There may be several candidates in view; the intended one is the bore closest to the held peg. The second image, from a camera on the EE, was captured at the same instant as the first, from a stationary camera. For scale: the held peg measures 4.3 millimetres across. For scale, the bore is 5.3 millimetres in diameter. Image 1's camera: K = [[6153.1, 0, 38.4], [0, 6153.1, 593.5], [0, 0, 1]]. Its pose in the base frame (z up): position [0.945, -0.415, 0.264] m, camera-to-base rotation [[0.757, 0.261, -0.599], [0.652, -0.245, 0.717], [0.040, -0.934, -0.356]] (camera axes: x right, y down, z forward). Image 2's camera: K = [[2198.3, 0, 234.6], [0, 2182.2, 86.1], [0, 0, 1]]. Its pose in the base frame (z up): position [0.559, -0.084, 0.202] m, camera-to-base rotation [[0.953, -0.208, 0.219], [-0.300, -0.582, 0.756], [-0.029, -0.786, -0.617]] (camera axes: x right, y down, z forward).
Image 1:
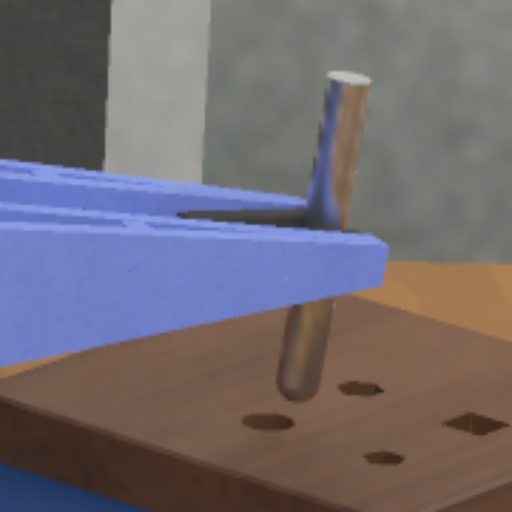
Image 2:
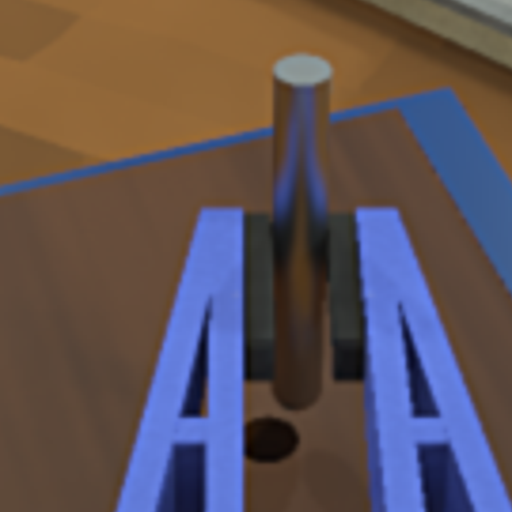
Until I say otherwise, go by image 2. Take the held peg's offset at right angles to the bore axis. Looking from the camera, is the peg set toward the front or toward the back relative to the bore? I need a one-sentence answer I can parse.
It is set toward the back.
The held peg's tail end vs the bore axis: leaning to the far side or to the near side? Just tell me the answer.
Far side
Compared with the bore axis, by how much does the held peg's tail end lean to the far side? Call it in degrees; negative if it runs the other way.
6
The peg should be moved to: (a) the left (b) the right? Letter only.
a
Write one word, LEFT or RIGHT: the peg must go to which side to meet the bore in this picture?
LEFT
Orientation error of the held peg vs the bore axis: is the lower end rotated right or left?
Left
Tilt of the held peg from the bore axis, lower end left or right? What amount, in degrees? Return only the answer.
Left, 2°
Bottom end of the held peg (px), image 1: [294, 401]
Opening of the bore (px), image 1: [268, 422]
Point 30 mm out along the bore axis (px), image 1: [284, 128]
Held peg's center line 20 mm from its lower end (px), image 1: [328, 205]
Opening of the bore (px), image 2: [267, 439]
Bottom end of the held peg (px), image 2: [296, 404]
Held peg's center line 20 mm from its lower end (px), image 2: [300, 208]
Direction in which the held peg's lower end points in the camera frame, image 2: [0.00, 0.85, 0.53]
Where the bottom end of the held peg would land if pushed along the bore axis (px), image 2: [296, 427]
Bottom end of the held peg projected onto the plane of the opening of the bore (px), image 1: [293, 427]
